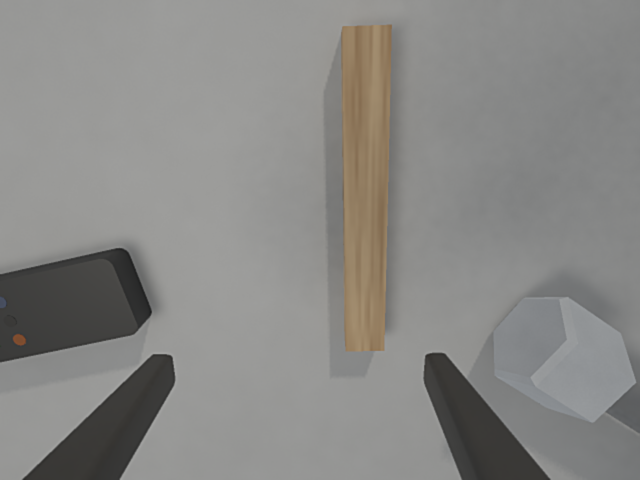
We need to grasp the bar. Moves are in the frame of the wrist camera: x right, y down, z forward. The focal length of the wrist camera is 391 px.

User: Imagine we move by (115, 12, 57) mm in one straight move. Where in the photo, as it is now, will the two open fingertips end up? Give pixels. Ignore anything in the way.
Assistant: (438, 355) and (619, 355)

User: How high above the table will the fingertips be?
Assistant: 37 mm

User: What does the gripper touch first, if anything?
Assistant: The dumbbell
